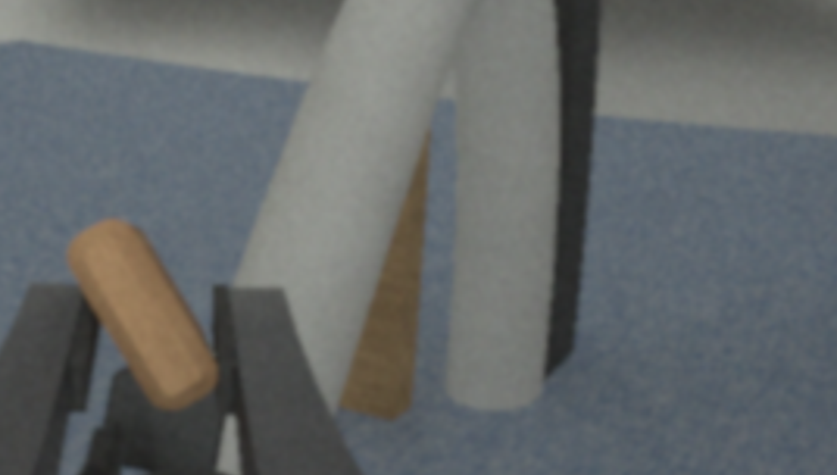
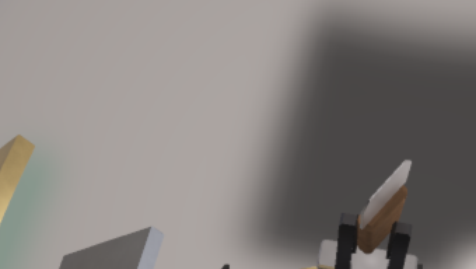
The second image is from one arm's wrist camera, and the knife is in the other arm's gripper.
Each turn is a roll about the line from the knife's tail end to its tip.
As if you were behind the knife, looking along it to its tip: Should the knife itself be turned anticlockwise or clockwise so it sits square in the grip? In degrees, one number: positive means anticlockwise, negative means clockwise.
-32

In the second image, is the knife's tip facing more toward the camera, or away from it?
toward

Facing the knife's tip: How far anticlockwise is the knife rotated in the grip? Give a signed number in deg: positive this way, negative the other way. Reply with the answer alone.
-32

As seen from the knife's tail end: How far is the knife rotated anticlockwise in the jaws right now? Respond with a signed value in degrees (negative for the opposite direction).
32
